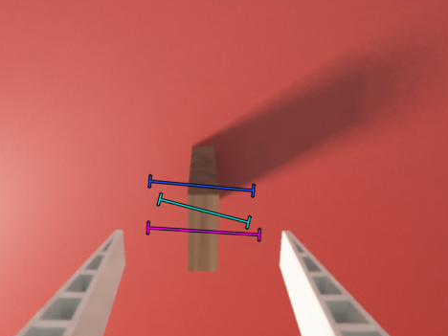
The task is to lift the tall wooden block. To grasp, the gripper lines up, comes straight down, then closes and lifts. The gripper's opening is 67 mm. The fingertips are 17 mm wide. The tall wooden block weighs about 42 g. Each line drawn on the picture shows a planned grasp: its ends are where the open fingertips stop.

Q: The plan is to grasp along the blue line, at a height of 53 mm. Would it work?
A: Yes.
